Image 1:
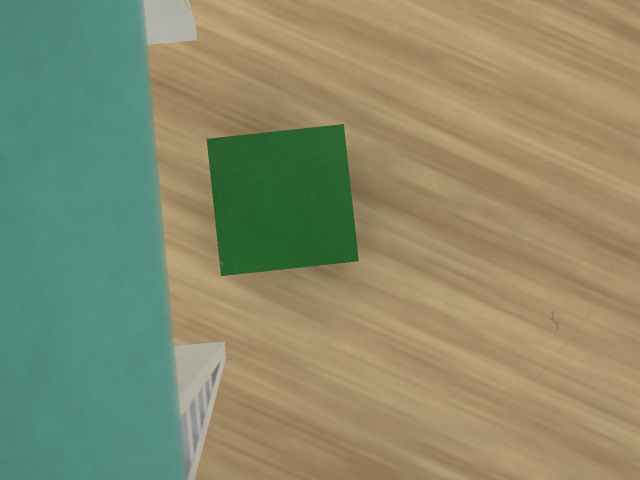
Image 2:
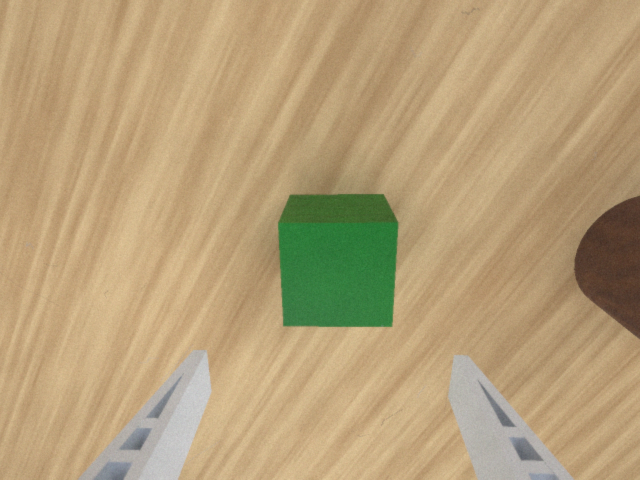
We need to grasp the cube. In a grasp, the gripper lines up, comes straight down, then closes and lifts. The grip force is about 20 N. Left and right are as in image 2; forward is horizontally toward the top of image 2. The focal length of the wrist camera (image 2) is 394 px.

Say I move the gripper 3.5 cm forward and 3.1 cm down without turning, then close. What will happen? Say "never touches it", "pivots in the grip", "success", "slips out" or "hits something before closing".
success

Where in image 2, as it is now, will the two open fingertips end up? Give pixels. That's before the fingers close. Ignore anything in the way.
[224, 229] and [435, 231]

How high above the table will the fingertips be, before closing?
2.3 cm

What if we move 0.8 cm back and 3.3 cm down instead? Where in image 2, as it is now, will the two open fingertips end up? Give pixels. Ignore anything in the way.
[236, 331] and [424, 335]

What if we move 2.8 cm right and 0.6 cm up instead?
[300, 387] and [558, 392]
